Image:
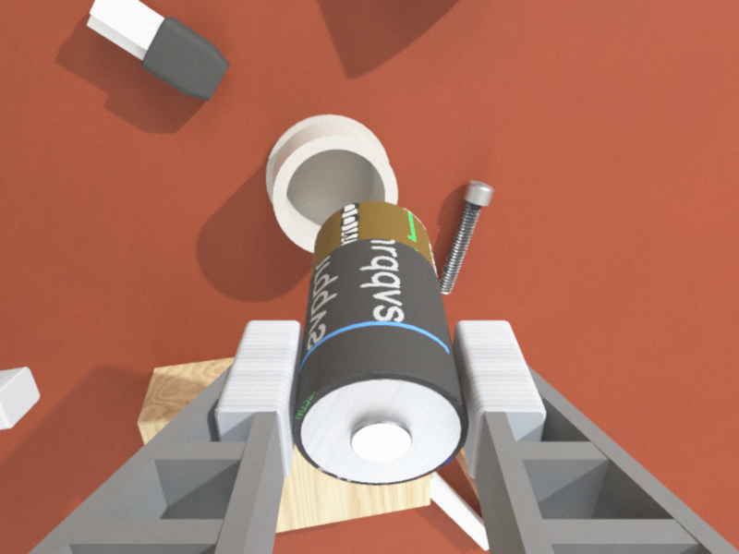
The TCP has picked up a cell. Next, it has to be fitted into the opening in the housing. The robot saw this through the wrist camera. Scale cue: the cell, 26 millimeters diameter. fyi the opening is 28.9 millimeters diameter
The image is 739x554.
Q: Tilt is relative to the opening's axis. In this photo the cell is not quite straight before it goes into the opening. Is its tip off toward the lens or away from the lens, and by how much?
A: Toward the lens, 6°
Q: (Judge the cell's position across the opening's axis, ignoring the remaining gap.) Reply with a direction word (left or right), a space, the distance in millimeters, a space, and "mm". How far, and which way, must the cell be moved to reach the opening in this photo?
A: left 3.4 mm
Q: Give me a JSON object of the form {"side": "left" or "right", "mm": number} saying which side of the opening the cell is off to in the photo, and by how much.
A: {"side": "right", "mm": 3.4}
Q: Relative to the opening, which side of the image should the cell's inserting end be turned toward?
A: Left
